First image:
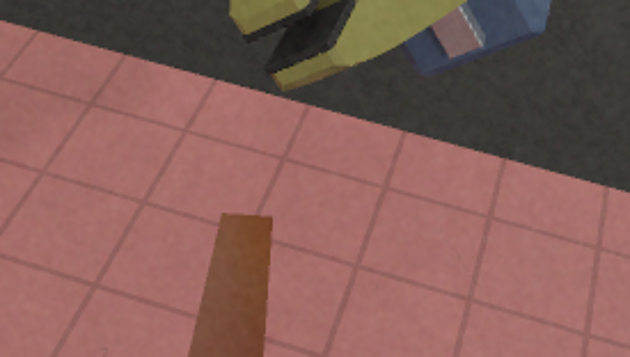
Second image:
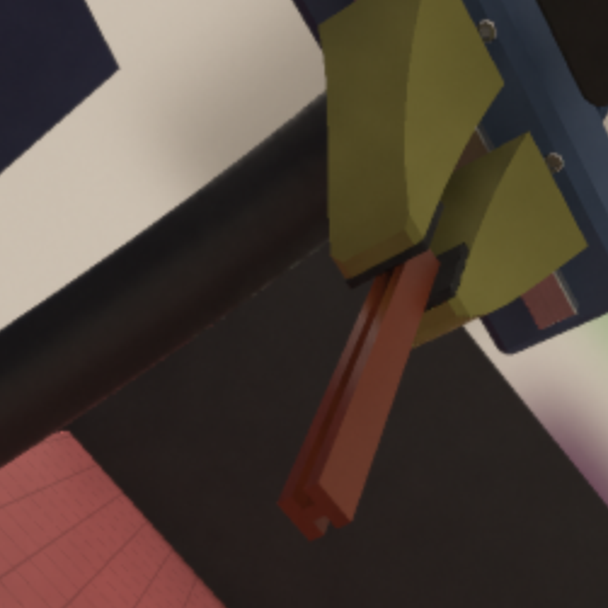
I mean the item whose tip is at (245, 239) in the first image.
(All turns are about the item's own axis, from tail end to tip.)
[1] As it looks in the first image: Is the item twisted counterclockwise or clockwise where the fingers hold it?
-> Clockwise
